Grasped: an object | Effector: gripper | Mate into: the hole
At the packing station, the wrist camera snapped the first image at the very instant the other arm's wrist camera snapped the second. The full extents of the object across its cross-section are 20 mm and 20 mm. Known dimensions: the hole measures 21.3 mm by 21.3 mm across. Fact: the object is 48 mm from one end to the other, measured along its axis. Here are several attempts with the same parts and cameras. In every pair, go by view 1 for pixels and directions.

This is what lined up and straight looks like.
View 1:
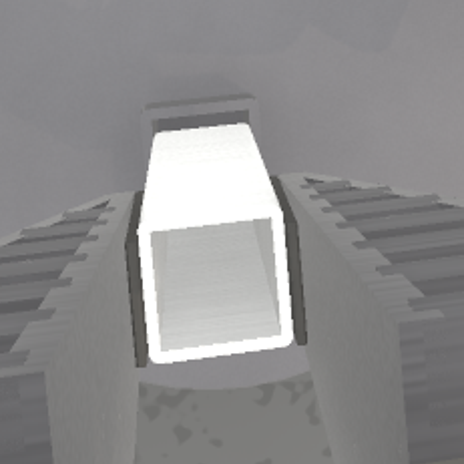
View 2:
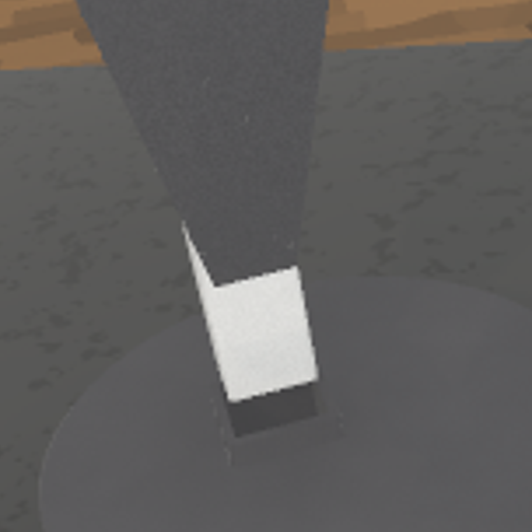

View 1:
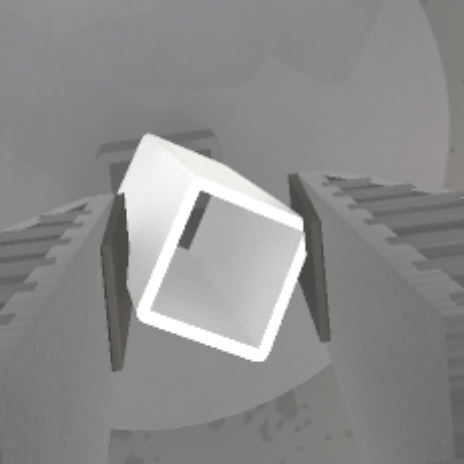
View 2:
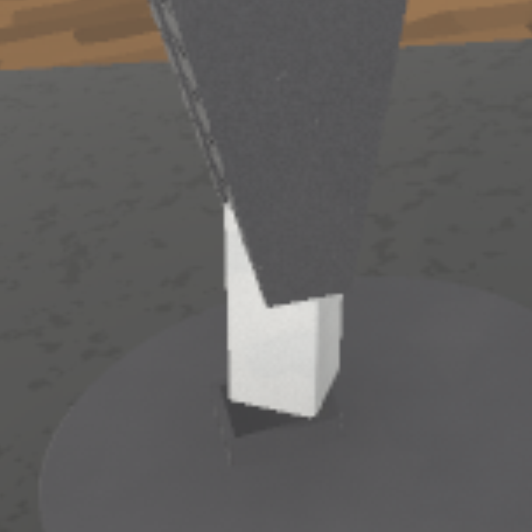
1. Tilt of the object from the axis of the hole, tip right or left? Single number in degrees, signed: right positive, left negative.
-6
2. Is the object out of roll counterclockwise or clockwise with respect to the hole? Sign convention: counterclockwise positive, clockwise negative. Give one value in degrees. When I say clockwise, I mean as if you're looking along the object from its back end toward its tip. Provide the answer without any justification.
-31
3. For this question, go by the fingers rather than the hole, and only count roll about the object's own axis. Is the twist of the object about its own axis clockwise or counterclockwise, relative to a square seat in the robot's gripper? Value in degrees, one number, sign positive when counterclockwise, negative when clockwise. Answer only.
-30
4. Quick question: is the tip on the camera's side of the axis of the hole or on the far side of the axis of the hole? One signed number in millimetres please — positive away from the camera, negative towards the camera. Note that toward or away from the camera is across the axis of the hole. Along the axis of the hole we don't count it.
-3
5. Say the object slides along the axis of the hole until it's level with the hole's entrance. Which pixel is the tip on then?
(166, 188)

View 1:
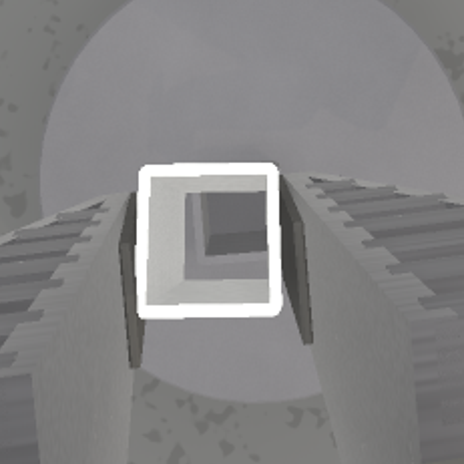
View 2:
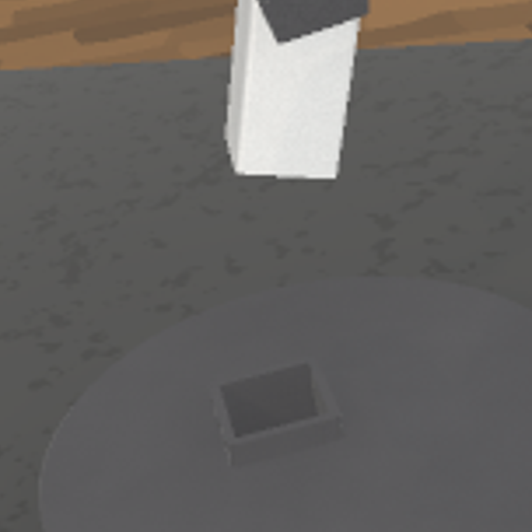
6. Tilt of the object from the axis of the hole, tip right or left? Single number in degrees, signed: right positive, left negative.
0
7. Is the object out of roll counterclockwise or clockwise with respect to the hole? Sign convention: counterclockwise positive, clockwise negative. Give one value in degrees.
-4
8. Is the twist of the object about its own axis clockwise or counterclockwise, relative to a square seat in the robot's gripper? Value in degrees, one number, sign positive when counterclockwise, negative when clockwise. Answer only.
-6
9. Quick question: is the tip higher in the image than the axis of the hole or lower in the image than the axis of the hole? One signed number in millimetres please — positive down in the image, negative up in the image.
-12
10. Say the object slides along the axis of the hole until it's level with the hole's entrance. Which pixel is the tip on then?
(235, 173)

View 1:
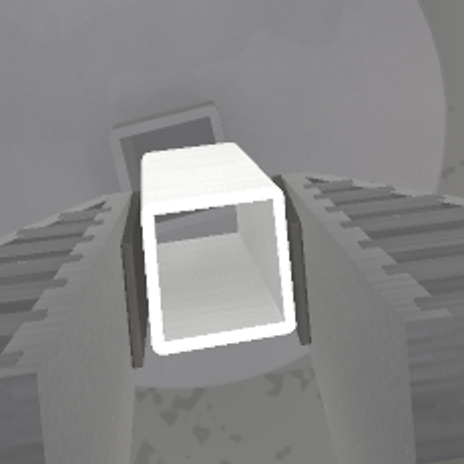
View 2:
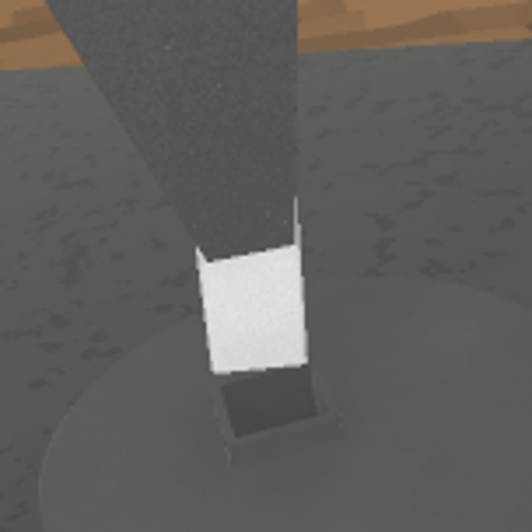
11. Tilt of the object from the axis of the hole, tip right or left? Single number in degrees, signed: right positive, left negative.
-4
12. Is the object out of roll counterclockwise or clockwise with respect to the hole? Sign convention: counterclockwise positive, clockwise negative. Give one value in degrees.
-8
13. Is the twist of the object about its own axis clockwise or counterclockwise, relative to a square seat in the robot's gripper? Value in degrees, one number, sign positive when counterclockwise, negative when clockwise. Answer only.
0
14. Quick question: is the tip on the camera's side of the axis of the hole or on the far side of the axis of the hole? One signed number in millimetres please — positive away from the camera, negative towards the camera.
0
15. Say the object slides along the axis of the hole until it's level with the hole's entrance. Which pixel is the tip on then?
(193, 170)

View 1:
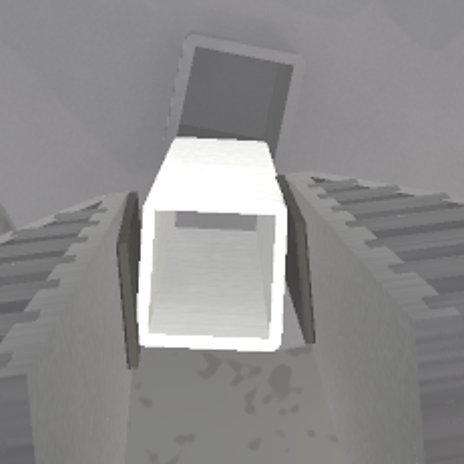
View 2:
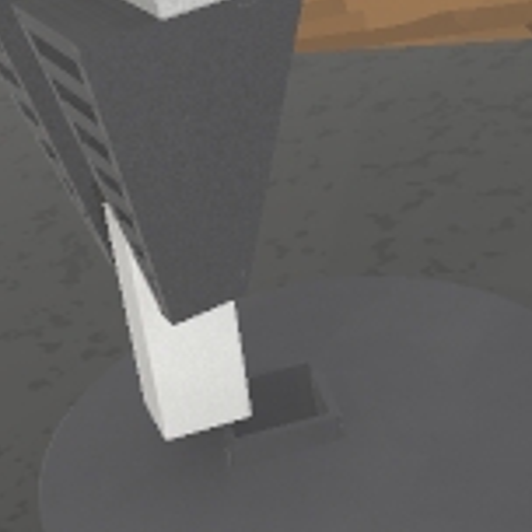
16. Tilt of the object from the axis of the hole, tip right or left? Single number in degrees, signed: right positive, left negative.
3
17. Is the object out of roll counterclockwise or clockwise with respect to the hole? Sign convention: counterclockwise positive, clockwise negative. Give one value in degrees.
8
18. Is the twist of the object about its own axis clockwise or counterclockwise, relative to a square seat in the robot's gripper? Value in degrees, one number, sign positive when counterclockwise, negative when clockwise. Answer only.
-8
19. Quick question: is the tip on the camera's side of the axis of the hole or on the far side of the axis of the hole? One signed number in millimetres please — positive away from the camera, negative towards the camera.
15
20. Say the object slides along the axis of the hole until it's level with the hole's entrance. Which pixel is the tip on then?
(217, 183)
